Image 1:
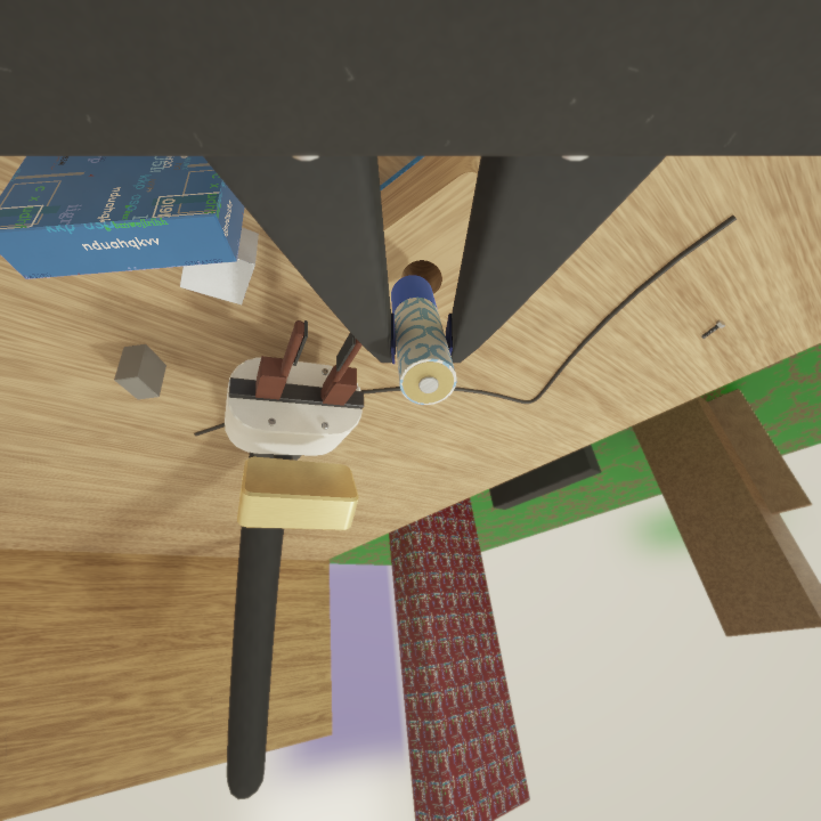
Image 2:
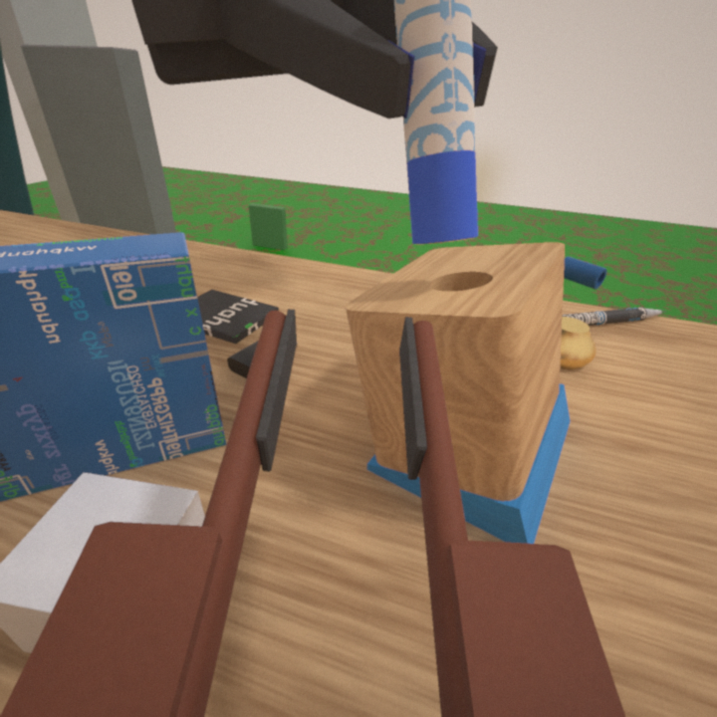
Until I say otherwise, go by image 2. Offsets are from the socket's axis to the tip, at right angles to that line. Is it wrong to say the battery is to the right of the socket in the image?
Yes

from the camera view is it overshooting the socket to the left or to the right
to the left

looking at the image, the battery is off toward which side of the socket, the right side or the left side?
the left side

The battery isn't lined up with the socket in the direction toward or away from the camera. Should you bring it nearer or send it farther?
Farther

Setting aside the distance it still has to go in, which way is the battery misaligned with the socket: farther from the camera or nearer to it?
Nearer

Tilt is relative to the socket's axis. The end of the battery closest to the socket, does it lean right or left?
It leans left.

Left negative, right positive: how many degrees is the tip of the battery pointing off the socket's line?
-2°

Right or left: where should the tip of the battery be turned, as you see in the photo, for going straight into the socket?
right

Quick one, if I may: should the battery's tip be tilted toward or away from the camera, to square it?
Away
